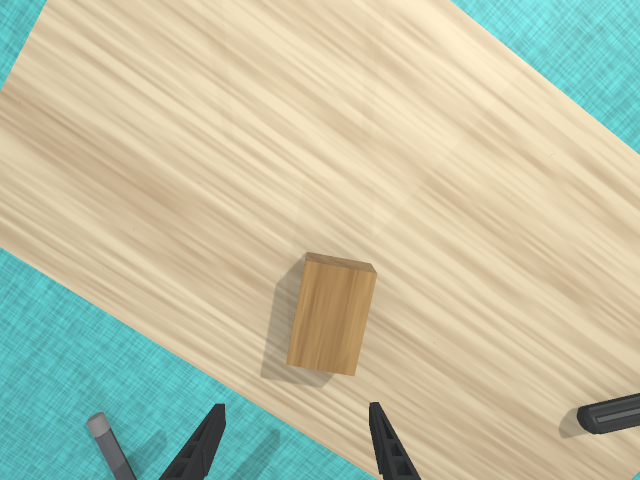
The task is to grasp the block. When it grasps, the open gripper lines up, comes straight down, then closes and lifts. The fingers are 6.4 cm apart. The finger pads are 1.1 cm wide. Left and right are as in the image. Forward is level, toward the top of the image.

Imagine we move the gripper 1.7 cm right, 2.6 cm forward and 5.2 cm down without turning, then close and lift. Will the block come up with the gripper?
Yes.

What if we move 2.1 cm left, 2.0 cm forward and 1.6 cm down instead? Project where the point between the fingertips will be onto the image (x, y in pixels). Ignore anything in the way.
[256, 354]

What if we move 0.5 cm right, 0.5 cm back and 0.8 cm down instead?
[309, 411]
